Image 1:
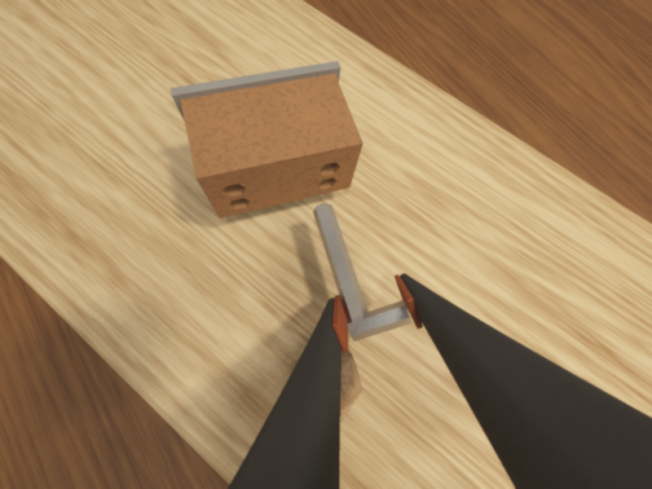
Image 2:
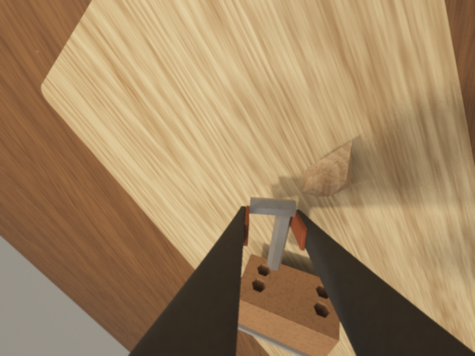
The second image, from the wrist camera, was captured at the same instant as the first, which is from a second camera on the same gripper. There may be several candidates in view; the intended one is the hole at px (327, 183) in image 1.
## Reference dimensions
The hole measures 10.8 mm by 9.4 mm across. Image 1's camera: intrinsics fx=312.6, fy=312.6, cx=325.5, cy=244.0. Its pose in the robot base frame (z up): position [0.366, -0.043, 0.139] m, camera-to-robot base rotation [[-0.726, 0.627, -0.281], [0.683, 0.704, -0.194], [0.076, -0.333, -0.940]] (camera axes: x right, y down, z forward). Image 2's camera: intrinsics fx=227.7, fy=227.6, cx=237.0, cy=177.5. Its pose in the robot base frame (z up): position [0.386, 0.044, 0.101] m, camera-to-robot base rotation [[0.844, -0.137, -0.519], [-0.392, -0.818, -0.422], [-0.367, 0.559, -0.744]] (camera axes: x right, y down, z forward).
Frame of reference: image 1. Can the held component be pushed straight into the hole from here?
No. Turn the held component 17° clockwise, as seen from its rear end. Shift the held component 6.1 mm right and 2.6 mm farther from the camera. Then guide it straight in.
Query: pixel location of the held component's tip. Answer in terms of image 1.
(322, 207)
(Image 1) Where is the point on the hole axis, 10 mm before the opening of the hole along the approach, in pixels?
(333, 201)
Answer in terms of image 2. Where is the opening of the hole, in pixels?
(263, 269)
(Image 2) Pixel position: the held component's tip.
(273, 265)
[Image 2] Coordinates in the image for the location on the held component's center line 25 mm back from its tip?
(278, 243)
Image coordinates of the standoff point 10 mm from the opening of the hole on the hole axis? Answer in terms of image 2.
(265, 262)
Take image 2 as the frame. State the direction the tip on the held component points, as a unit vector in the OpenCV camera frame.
[-0.02, 0.79, 0.61]
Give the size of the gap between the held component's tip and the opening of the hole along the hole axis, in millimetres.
12.4
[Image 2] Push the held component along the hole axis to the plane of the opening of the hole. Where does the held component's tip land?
(271, 274)
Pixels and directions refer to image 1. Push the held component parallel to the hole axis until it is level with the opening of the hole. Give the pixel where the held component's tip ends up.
(314, 185)
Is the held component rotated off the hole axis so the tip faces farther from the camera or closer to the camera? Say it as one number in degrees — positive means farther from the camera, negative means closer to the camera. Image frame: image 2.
0
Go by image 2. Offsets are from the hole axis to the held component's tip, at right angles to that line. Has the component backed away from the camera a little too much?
No
